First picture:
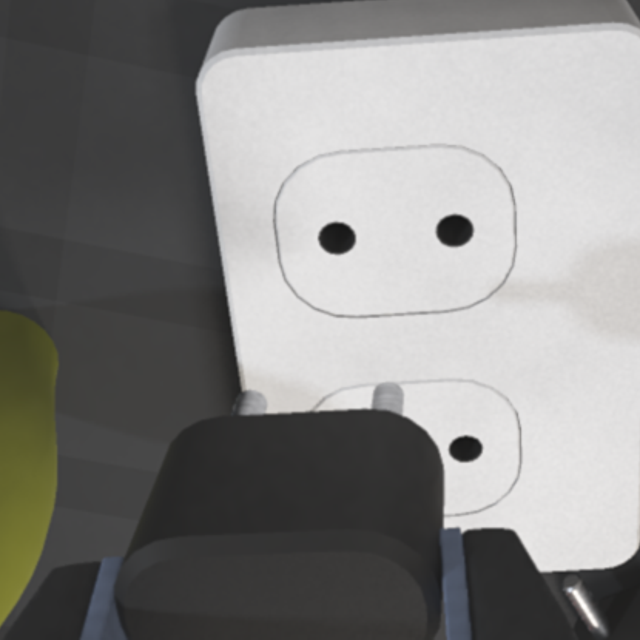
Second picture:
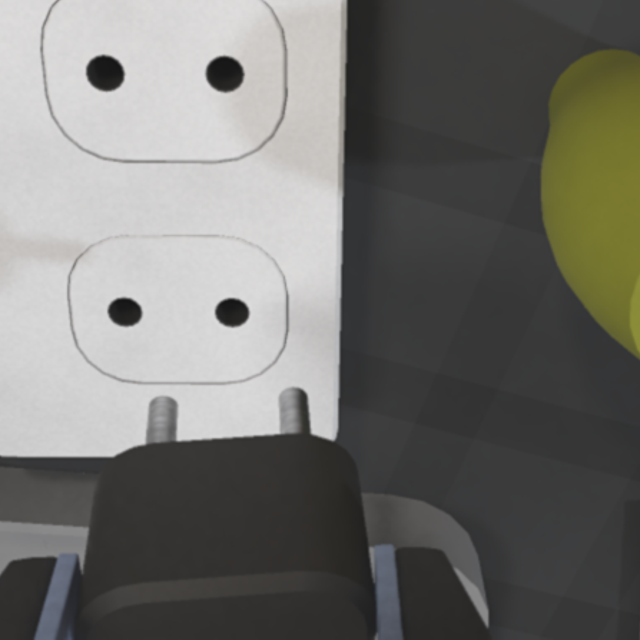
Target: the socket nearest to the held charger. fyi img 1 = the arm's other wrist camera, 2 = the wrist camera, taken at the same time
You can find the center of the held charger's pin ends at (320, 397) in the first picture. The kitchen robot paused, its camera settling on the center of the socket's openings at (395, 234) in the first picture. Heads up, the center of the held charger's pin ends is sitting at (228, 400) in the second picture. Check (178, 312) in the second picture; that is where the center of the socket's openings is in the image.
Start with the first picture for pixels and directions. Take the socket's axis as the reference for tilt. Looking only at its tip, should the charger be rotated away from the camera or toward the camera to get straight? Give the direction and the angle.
Toward the camera, 4.4°

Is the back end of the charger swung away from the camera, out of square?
No

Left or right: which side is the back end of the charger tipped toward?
Left

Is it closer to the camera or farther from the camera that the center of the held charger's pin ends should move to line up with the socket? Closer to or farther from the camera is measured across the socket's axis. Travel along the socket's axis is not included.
Closer

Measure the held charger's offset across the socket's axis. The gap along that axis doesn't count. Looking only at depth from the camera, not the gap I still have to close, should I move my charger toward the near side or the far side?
Toward the near side.

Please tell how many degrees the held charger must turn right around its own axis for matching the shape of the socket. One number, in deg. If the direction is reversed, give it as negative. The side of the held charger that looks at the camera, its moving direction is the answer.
2.2

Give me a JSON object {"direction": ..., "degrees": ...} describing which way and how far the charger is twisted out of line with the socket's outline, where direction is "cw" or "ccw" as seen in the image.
{"direction": "ccw", "degrees": 2.2}

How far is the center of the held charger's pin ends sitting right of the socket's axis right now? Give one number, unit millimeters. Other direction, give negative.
-10.7

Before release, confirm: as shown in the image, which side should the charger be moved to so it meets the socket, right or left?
Right
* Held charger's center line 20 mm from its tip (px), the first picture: (300, 488)
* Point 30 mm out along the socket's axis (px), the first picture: (399, 342)
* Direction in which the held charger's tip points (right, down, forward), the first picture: [0.07, -0.37, 0.93]
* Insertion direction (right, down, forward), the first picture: [-0.01, -0.44, 0.90]
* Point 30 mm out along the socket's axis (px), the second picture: (156, 418)
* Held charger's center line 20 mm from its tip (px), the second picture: (228, 503)
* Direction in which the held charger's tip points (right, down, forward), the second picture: [-0.07, -0.51, 0.86]
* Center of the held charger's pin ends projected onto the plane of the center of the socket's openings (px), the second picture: (241, 284)
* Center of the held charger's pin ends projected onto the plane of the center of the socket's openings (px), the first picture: (329, 270)
